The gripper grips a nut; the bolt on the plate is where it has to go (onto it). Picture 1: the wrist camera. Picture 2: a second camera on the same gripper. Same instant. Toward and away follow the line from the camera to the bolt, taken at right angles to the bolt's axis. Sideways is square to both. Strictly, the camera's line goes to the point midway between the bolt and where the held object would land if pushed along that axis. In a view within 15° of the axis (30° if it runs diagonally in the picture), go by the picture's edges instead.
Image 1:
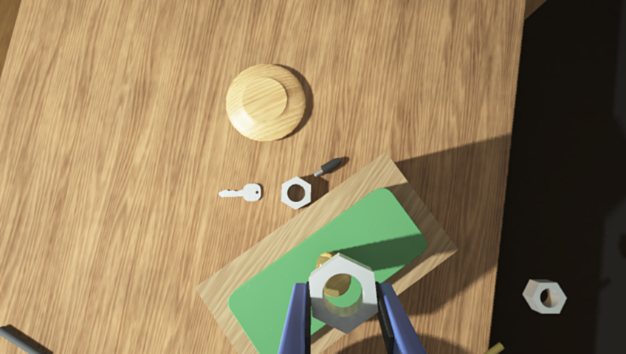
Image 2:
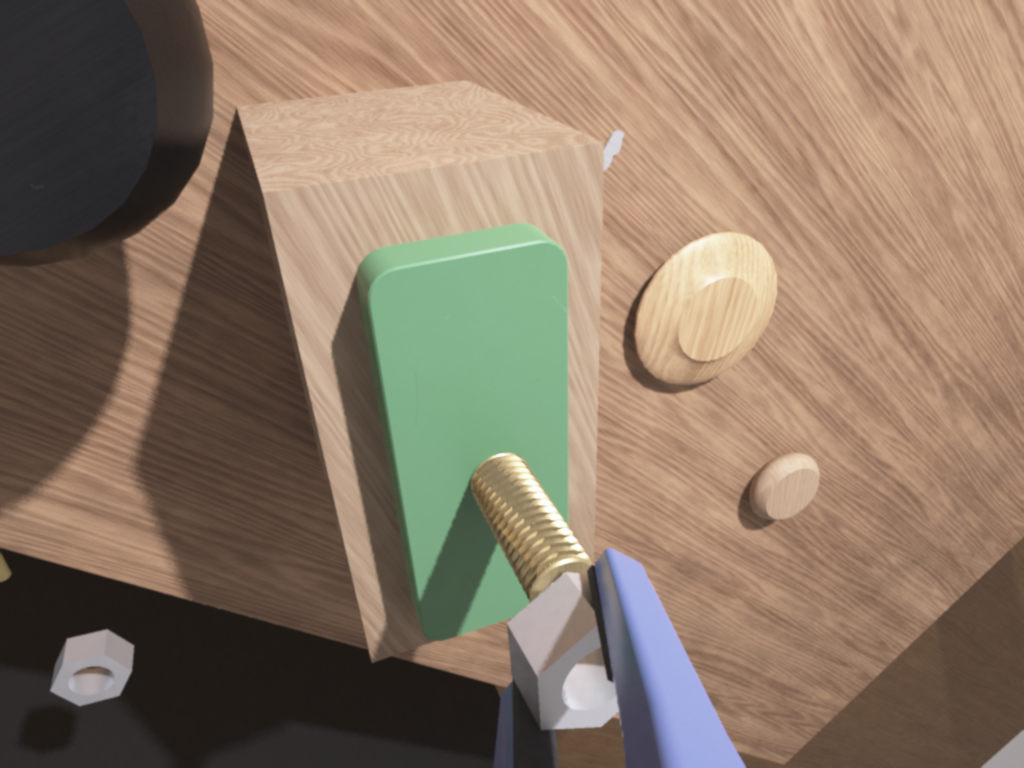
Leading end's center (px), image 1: [342, 287]
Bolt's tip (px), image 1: [334, 279]
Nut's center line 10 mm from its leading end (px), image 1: [342, 291]
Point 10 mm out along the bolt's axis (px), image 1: [335, 283]
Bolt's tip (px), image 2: [564, 588]
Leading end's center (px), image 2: [566, 625]
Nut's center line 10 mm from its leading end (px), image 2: [586, 654]
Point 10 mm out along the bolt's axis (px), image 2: [581, 616]
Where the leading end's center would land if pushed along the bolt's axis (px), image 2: [551, 597]
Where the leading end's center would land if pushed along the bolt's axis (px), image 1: [340, 283]
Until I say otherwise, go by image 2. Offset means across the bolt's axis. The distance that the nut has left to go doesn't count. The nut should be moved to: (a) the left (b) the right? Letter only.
b
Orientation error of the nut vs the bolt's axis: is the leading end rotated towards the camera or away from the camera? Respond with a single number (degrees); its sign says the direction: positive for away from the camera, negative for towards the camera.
1
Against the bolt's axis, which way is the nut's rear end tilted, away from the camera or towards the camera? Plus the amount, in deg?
1° towards
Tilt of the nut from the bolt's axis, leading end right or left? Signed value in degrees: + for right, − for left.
-4
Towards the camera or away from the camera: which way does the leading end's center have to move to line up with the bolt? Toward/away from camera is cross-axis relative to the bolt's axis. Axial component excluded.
Towards
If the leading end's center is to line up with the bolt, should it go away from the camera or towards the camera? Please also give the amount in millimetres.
1 mm towards
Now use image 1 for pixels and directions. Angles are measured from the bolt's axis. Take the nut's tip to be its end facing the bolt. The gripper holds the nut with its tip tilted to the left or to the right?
The tip is tilted to the right.
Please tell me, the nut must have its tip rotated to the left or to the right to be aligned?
To the left.
